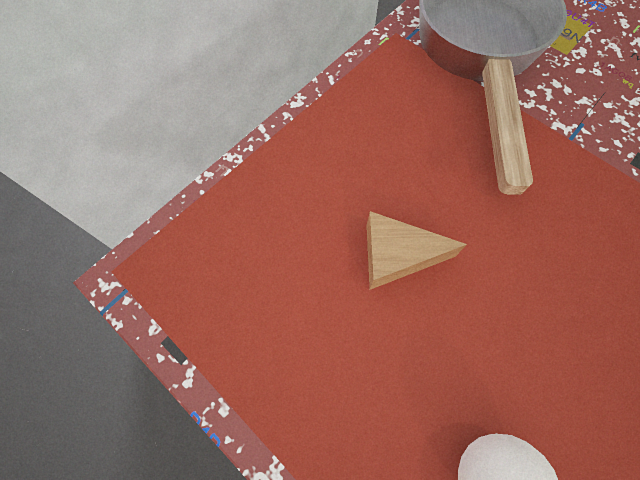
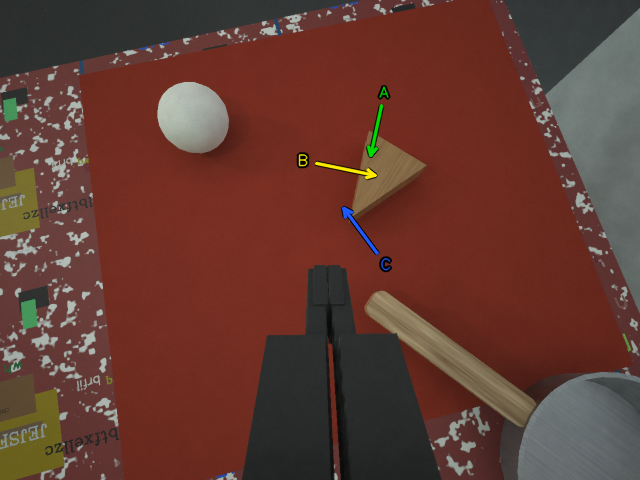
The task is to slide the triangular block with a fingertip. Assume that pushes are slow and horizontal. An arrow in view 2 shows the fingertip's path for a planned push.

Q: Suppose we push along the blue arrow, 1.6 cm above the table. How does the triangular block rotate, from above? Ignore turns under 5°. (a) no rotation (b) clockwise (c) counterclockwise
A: b
